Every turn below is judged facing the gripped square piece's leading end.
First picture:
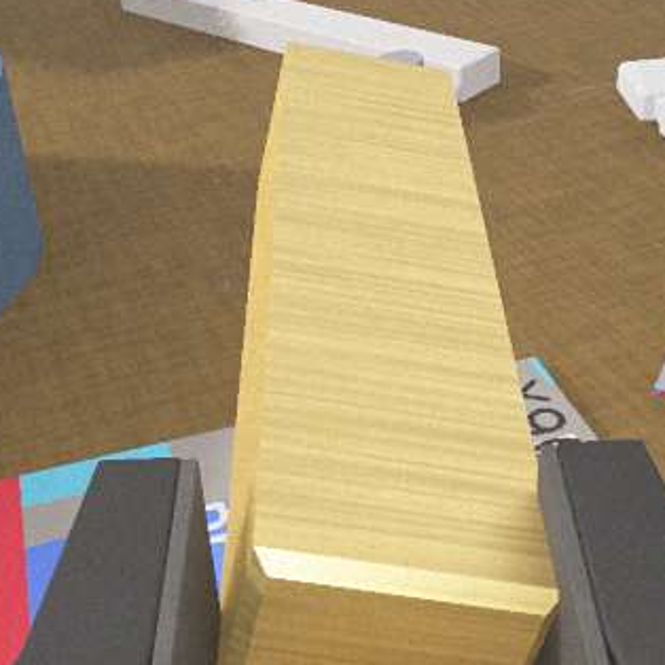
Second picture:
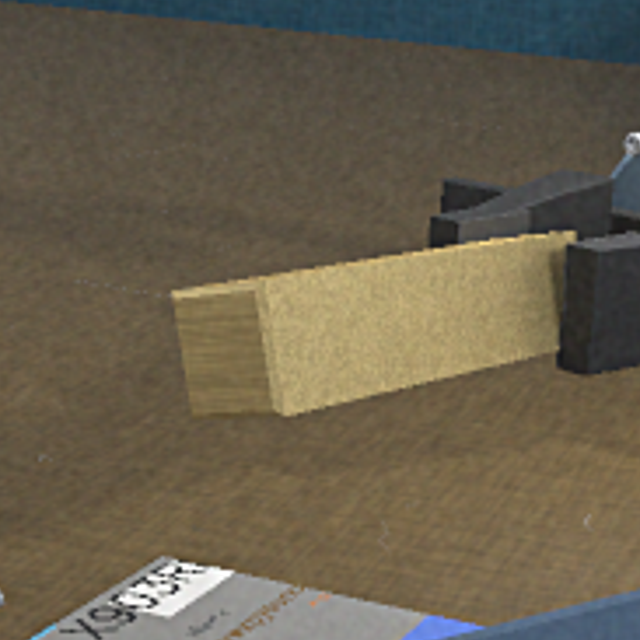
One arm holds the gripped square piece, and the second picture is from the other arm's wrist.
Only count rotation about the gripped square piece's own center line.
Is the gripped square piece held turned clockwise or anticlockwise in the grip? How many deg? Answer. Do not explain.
anticlockwise, 15 degrees
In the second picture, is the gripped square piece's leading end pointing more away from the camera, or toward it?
toward
